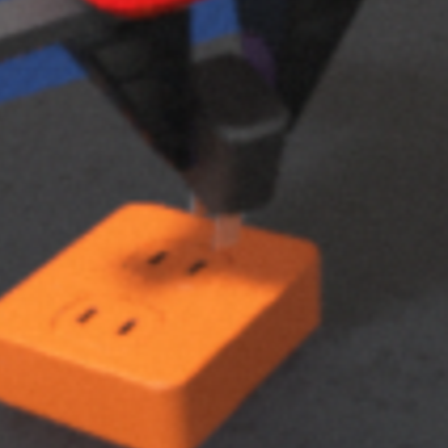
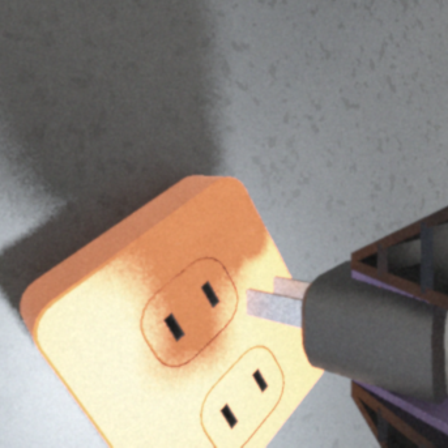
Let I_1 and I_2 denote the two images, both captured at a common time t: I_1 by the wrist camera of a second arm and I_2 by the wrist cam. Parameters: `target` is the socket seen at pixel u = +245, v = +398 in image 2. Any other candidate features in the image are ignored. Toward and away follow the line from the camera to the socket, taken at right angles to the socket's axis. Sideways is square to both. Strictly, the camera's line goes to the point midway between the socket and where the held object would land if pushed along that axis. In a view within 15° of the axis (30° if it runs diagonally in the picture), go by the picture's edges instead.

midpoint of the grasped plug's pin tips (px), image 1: [213, 229]
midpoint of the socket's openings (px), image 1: [106, 321]
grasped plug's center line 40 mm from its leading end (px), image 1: [229, 114]
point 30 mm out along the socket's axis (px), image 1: [95, 220]
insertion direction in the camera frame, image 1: [0.14, 0.81, 0.57]
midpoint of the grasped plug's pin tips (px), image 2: [261, 294]
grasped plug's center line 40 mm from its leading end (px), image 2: [419, 327]
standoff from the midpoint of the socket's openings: 14.4 mm
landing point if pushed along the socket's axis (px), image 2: [231, 282]
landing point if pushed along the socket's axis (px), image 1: [216, 276]
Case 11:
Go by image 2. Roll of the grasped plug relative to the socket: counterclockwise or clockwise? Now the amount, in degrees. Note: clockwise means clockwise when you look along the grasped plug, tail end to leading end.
clockwise, 30°
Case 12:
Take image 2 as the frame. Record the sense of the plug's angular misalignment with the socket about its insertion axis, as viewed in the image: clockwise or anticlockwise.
clockwise
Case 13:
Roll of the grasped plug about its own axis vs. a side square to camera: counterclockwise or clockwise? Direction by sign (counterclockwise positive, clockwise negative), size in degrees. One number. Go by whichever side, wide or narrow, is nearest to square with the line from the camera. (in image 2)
+21
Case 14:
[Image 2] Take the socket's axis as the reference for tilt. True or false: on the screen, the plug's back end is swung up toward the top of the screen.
True
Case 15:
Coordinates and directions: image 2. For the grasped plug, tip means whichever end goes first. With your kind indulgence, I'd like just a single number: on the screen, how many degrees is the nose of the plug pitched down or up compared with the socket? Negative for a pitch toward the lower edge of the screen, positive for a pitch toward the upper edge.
-11°
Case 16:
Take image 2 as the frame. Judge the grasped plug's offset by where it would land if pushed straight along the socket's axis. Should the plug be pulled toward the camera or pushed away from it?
pushed
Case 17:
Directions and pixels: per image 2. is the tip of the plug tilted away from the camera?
no
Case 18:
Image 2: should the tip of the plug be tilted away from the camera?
yes
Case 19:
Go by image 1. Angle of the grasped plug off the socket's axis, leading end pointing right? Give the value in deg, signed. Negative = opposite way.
-7
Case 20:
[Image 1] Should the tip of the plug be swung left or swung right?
It should be swung right.
